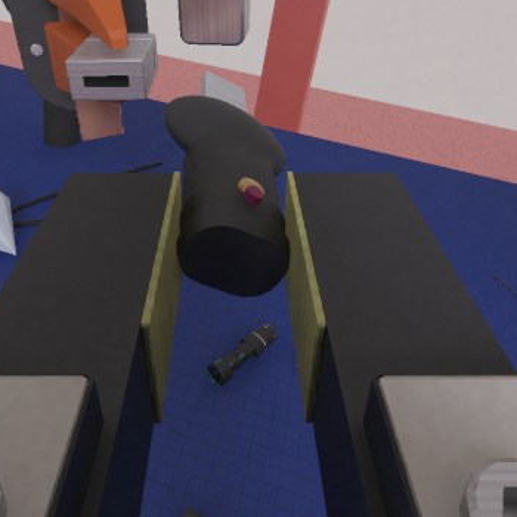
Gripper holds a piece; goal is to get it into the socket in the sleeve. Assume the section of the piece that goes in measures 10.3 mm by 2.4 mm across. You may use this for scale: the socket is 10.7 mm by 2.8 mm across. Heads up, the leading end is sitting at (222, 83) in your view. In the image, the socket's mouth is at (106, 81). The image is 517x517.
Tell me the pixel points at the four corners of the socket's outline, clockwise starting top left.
(82, 75), (128, 75), (129, 86), (84, 87)
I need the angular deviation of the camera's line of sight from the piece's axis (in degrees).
22.9°
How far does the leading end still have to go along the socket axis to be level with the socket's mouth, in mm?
1.8 mm
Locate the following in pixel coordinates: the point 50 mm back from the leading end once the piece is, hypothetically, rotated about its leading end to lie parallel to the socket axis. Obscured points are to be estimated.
(223, 223)
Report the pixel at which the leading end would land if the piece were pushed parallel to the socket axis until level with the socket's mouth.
(222, 80)
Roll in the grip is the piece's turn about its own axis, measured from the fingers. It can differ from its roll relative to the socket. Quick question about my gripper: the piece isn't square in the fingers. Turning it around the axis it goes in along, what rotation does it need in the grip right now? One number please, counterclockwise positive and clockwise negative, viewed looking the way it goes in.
29.1°
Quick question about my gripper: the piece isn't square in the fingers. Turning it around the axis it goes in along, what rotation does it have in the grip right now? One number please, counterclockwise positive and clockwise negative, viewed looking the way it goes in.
-29.1°
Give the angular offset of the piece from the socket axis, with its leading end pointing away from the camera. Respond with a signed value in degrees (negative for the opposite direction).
-0.5
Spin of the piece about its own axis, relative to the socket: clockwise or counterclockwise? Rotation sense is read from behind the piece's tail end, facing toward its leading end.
Clockwise
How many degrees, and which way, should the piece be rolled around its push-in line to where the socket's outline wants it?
29.0° counterclockwise.
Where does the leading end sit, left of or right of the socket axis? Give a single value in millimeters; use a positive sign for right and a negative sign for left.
25.8
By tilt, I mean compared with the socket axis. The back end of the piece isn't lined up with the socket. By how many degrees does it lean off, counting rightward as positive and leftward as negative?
+1.7°
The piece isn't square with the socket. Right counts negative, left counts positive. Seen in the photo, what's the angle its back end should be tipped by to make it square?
1.7°
